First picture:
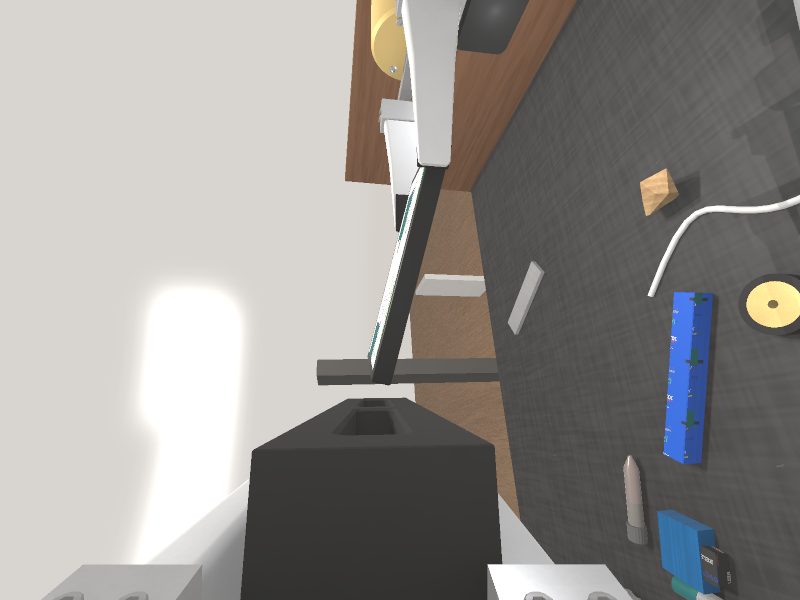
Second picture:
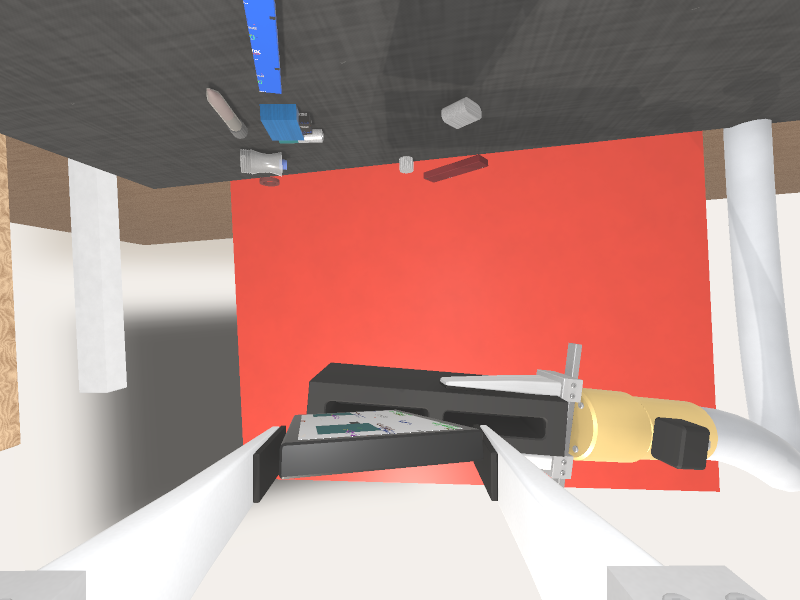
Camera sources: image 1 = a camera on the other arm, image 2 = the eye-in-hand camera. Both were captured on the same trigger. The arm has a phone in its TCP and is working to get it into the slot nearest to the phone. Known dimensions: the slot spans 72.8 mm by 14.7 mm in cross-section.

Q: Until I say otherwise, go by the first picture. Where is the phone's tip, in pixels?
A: (377, 369)

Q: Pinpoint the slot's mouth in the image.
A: (375, 402)

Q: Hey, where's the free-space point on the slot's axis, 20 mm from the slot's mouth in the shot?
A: (375, 363)

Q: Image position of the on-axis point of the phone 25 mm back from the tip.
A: (387, 328)

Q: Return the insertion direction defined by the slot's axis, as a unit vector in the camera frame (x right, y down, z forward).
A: [0.01, 0.97, -0.23]

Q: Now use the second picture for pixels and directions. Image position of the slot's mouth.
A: (376, 415)

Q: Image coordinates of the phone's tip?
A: (347, 420)

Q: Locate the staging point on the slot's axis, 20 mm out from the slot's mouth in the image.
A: (374, 425)

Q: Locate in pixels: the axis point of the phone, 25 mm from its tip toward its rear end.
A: (352, 423)

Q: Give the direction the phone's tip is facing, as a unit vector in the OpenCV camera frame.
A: [-0.25, 0.23, 0.94]

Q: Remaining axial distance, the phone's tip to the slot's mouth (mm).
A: 17.5 mm

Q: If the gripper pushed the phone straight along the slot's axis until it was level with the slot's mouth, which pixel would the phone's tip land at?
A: (351, 412)

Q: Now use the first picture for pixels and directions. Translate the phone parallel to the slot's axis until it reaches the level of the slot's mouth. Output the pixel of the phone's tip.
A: (377, 400)

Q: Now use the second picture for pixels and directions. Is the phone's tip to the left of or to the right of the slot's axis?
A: Left

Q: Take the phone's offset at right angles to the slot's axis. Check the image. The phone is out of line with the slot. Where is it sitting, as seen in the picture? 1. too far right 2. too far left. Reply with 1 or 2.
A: 2

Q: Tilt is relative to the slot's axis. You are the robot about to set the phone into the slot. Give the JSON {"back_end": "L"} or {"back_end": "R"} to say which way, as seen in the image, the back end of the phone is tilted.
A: {"back_end": "R"}

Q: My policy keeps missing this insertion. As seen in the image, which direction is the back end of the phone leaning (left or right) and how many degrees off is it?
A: Right, 10 degrees

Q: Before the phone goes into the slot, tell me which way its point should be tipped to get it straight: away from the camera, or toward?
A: Toward

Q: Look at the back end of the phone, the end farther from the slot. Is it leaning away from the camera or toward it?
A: Toward it

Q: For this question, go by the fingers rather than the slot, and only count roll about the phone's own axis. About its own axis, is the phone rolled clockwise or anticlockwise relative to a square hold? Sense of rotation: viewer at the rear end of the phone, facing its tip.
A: Anticlockwise

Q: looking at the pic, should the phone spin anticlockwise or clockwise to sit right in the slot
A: clockwise

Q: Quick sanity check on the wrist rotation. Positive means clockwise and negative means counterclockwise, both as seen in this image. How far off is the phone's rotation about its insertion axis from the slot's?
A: -5°

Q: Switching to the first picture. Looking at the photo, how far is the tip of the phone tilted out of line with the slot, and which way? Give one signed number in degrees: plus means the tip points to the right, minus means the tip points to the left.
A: -14°

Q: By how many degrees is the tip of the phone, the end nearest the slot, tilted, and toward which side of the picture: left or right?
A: 14° to the left
